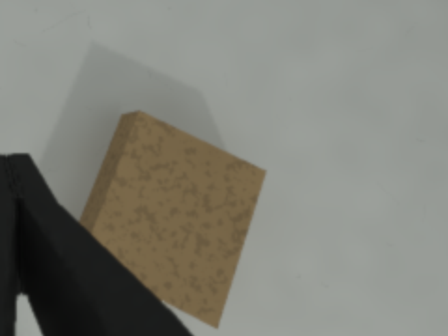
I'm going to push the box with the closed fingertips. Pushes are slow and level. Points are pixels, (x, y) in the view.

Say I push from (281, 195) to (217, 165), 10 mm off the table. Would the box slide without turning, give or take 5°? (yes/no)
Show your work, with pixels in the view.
In the view, it goes mostly left.
The center of mass is at (164, 209). Projected to the push's height, it's at (160, 208).
The push's line passes above the center of mass.
Pushing left, above the center of mass, turns it counterclockwise.
Answer: no
